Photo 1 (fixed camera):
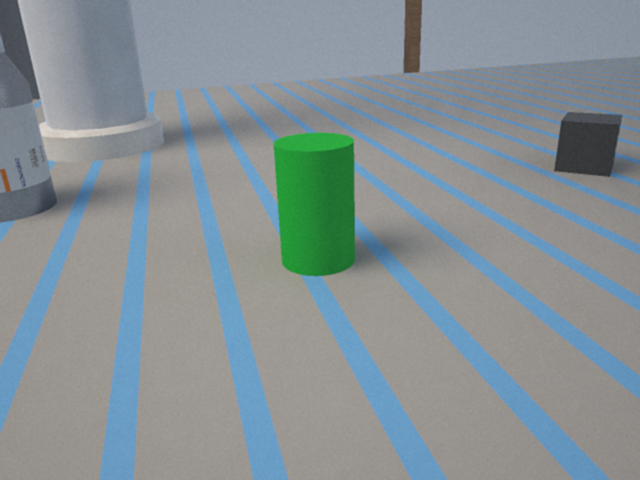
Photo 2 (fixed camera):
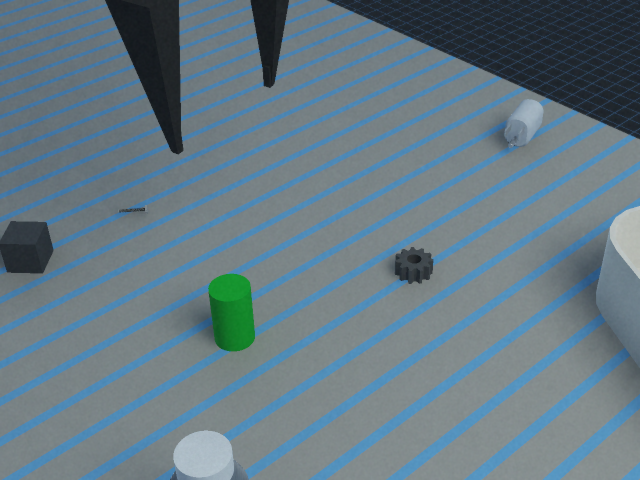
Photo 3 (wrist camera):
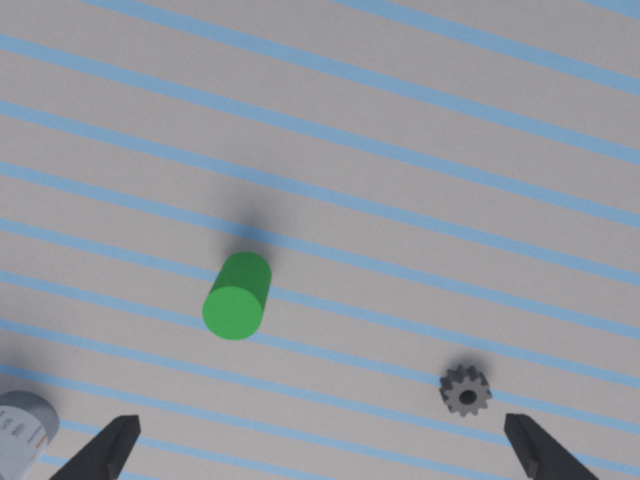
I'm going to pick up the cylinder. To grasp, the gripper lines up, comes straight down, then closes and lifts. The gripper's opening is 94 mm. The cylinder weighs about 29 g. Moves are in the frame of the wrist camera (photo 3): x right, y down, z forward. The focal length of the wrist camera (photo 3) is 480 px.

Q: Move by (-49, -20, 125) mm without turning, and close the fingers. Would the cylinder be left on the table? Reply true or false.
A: false

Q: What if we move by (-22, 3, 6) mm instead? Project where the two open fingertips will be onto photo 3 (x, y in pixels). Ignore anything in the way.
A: (67, 426) and (415, 425)
